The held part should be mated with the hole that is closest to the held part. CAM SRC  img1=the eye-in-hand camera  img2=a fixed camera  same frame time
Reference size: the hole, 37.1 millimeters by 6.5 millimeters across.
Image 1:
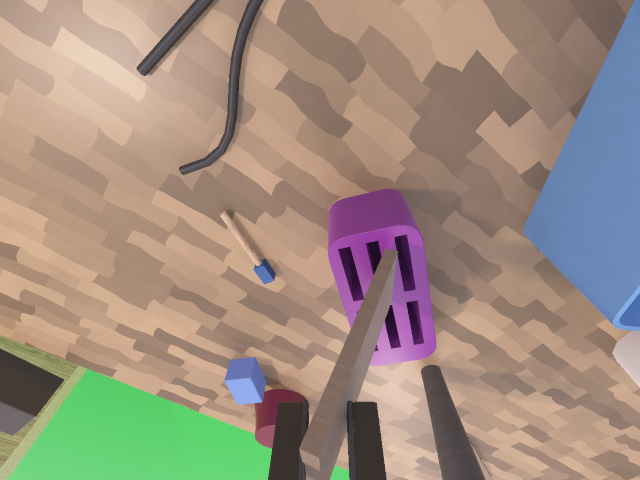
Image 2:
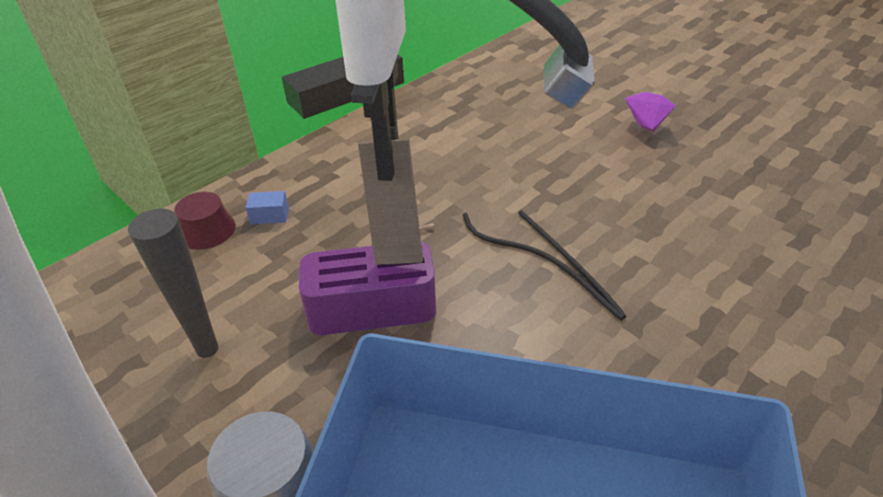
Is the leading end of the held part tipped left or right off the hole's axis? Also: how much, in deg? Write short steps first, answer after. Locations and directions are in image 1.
Leading end at (388, 276)
50 mm back along its center line: (357, 357)
If it were straight, that would be at (408, 357)
The difference has a component of 50.3 px left
At about 2.51 px/mm, that's 50.3 / 2.51 = 20.0 mm
Its tail end leans asin(20.0 / 50) = 24° that way, so its leading end points right
Answer: Right, 24 deg
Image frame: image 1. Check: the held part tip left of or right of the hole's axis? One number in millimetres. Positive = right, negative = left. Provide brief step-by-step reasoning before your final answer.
Leading end at (388, 276), hole at (378, 270)
Gap along the axis ≈ 5.1 mm
Pushed straight in, it lands at (387, 270)
Its miss has a component of 8.4 px right
Scale that way ≈ 1.9 px/mm
Offset = 8.4 / 1.9 = 4.4 mm
Answer: 4.4
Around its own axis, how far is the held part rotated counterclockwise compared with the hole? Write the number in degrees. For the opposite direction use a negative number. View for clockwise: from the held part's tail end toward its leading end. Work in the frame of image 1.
-14
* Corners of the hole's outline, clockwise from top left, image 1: (365, 243), (378, 240), (389, 294), (378, 296)
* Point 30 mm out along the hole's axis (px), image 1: (386, 310)
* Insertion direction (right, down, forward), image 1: [0.01, -0.53, 0.85]
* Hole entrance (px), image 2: (400, 262)
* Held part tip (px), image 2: (399, 262)
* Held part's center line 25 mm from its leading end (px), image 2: (395, 231)
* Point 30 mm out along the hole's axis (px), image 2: (398, 234)
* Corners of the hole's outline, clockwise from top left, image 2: (376, 262), (423, 257), (424, 262), (377, 268)
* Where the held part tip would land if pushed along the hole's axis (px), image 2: (399, 267)
